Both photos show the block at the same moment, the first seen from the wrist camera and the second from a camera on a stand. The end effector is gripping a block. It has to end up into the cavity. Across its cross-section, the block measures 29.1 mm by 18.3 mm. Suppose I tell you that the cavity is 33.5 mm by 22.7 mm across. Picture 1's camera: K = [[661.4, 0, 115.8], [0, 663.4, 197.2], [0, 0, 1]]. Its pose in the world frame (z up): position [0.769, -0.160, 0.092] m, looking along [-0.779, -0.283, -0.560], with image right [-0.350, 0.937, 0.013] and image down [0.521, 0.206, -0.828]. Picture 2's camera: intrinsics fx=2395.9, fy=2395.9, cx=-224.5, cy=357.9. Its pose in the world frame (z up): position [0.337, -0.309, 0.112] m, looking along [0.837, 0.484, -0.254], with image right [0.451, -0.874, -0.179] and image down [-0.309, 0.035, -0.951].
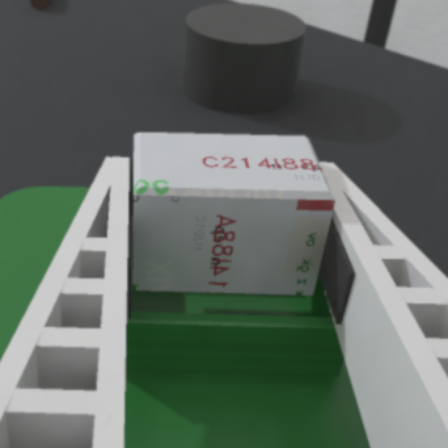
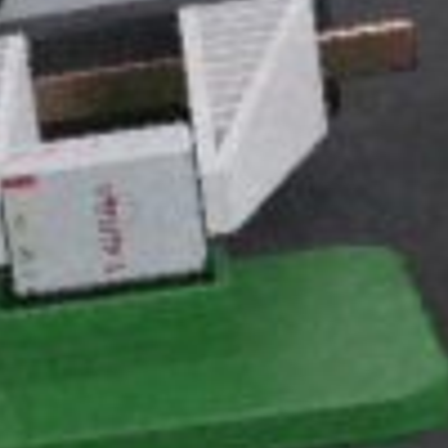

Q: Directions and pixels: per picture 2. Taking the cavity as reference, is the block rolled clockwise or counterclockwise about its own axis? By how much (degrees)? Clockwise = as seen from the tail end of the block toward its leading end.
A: 0°
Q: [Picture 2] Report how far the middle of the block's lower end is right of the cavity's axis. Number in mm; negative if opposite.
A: 1
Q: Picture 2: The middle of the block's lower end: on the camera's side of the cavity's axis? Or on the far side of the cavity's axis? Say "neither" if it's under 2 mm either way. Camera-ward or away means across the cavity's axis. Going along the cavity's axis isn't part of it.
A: neither
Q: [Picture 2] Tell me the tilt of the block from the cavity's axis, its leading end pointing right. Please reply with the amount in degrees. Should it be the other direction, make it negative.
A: 0
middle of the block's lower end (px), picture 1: (215, 260)
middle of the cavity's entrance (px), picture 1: (223, 268)
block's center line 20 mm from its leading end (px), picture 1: (227, 160)
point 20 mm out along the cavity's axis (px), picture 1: (236, 169)
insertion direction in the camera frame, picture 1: [-0.01, 0.83, 0.56]
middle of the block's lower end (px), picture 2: (113, 271)
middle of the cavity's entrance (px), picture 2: (105, 279)
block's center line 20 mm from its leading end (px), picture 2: (94, 147)
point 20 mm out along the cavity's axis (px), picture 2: (86, 155)
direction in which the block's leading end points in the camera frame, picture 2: [0.18, 0.95, 0.26]
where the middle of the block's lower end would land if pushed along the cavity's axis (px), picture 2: (114, 278)
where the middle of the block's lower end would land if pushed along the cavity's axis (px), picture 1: (214, 266)
